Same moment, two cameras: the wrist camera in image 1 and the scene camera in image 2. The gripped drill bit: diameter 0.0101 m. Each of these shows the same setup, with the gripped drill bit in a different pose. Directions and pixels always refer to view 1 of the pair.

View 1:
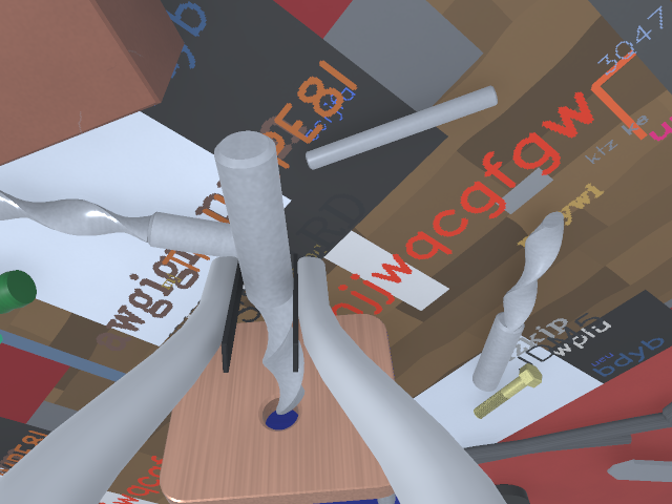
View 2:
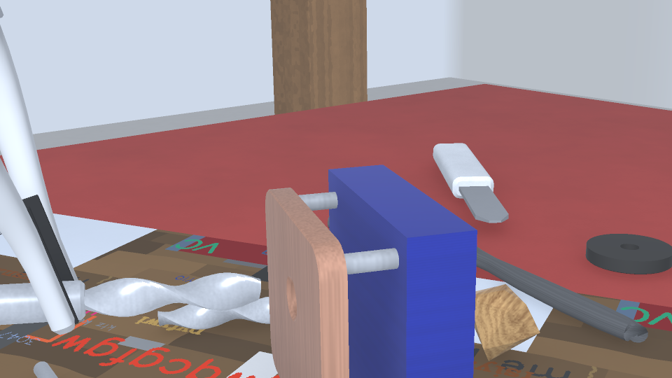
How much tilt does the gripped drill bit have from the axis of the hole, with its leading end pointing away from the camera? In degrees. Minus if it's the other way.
3

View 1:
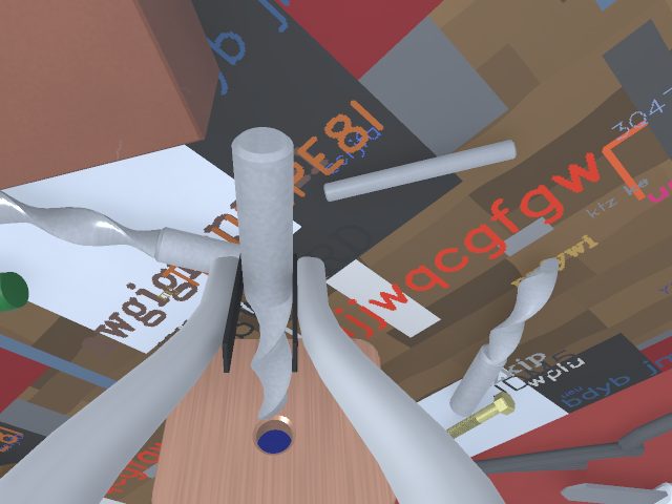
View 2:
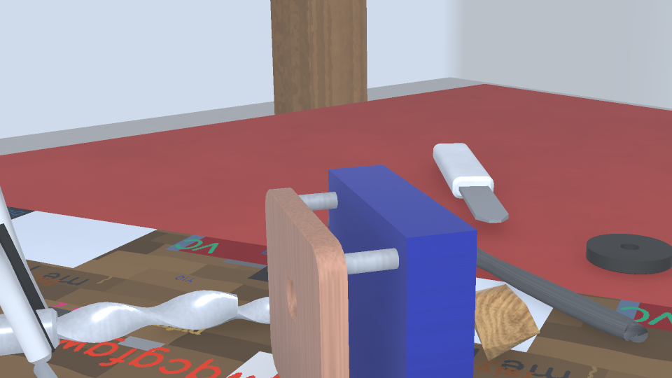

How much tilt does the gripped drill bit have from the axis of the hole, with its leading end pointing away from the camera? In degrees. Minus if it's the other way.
0

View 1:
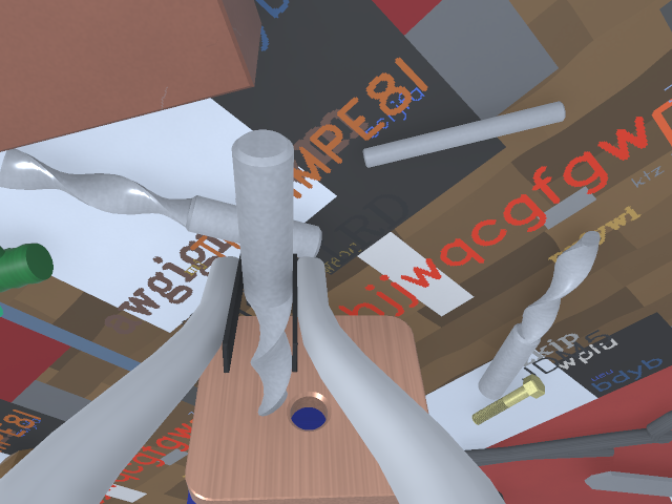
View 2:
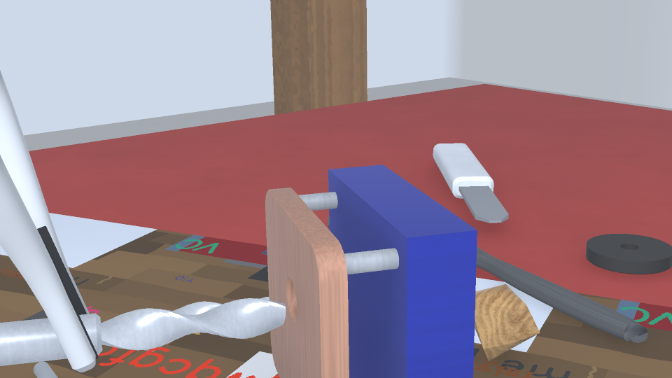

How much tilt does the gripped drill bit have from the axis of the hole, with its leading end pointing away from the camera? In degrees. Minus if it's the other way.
1

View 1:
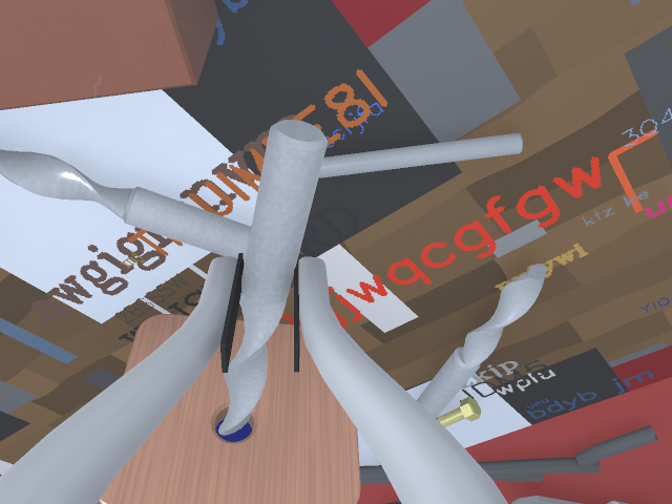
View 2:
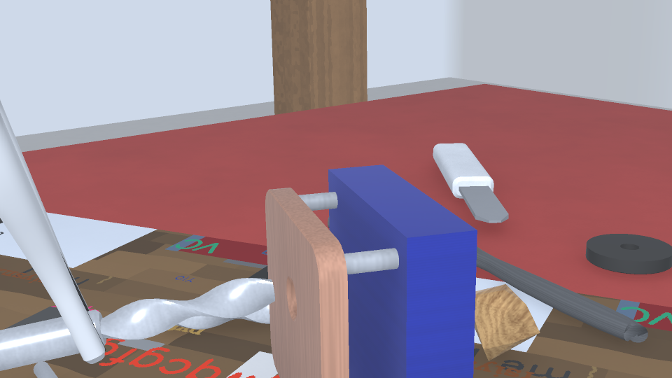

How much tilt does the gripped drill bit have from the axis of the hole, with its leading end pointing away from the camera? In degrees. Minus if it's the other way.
-8
